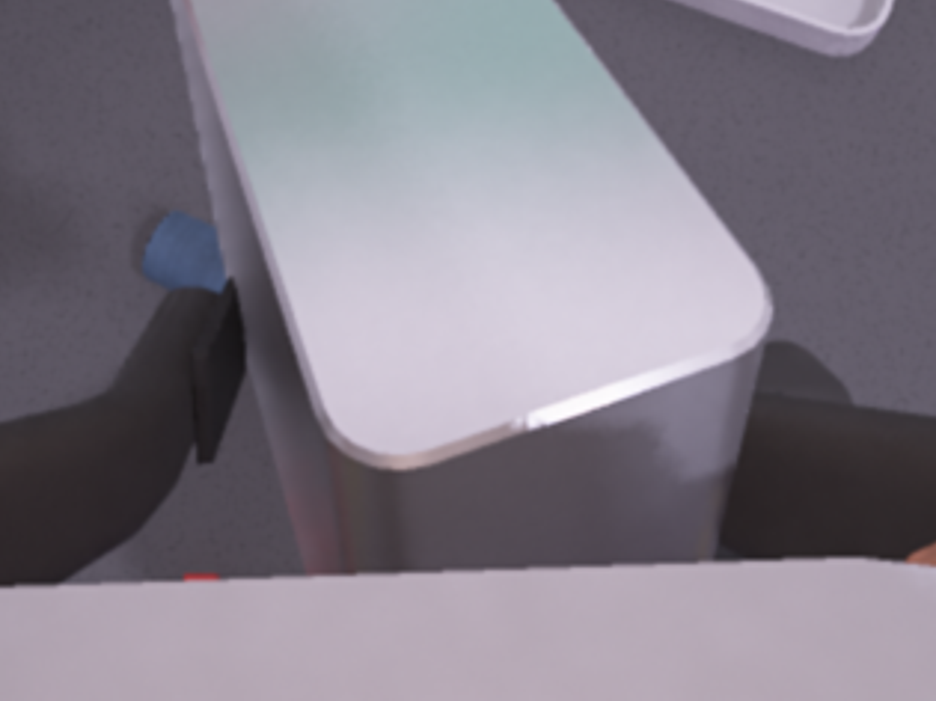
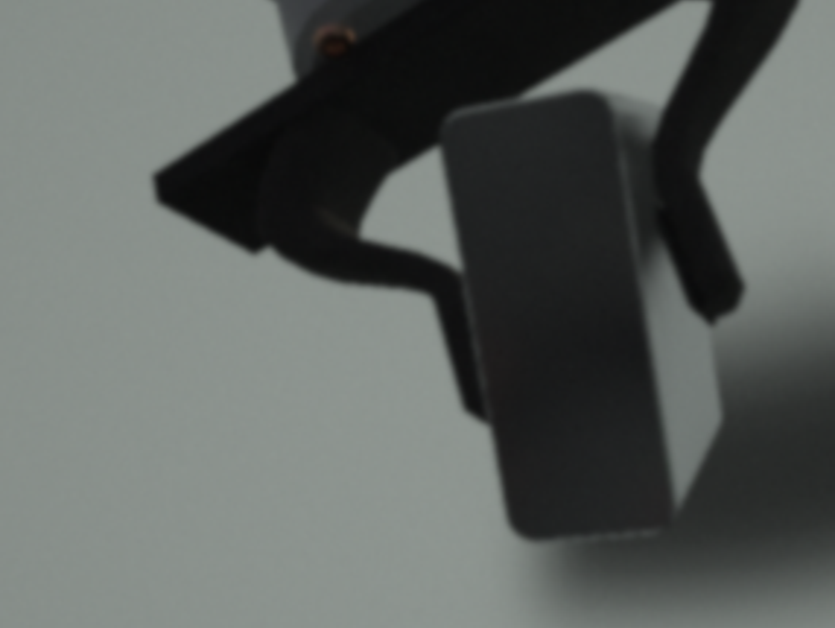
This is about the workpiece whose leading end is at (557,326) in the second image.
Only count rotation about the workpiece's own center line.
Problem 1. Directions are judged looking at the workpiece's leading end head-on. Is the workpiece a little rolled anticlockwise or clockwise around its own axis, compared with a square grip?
Clockwise
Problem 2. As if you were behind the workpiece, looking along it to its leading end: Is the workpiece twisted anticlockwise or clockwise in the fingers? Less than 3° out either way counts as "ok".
Anticlockwise
